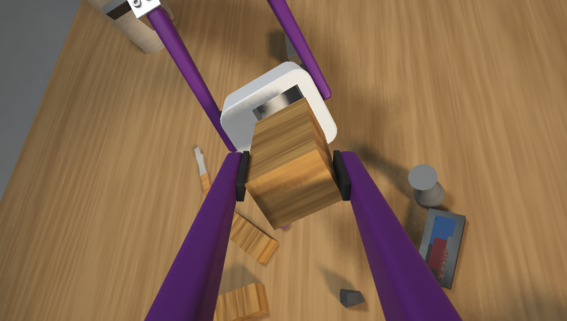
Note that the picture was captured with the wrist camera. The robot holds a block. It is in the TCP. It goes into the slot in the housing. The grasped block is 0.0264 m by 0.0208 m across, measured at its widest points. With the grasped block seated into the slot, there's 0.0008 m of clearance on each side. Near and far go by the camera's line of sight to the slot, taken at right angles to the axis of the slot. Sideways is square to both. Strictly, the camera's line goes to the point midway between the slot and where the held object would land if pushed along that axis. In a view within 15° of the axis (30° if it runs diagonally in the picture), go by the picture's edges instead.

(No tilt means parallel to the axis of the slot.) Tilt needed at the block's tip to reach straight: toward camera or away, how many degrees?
Away, 2°

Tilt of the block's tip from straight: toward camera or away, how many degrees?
Toward, 2°

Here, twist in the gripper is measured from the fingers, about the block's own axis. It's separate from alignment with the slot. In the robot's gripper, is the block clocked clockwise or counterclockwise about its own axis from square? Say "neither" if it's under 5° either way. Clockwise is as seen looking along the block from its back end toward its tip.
counterclockwise

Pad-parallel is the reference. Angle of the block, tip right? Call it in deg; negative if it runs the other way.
0

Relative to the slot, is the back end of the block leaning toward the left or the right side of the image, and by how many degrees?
Toward the left side, 7 degrees

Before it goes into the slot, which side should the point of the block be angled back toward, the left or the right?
It should be angled back toward the left.

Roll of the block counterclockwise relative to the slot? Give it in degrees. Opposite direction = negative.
-1

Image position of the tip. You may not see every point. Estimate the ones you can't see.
(290, 128)

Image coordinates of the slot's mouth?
(284, 114)

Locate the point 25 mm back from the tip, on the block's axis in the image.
(291, 149)

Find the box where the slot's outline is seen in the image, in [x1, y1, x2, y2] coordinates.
[251, 84, 316, 144]

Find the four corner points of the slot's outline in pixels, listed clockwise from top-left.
(251, 110), (297, 84), (316, 119), (272, 144)

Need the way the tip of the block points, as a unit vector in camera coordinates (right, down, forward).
[0.00, -0.43, 0.90]

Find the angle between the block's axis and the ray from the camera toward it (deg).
20

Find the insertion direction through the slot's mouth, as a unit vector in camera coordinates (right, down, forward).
[-0.10, -0.36, 0.93]

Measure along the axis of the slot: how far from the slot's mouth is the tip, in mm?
26 mm

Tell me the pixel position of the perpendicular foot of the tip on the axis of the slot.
(290, 127)

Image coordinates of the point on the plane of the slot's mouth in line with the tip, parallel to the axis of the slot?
(284, 115)
